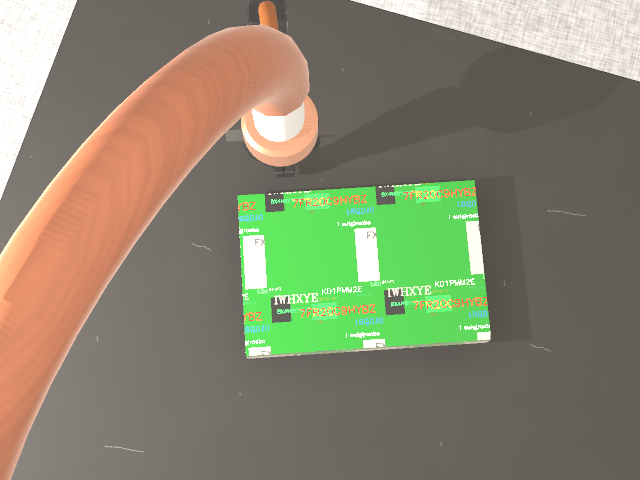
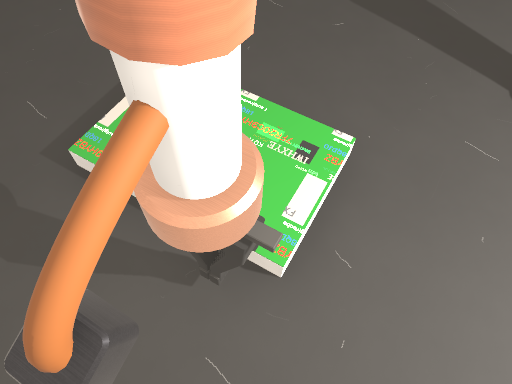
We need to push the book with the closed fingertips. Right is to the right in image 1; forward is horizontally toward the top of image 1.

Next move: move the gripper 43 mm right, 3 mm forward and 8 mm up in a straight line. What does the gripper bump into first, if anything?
Nothing
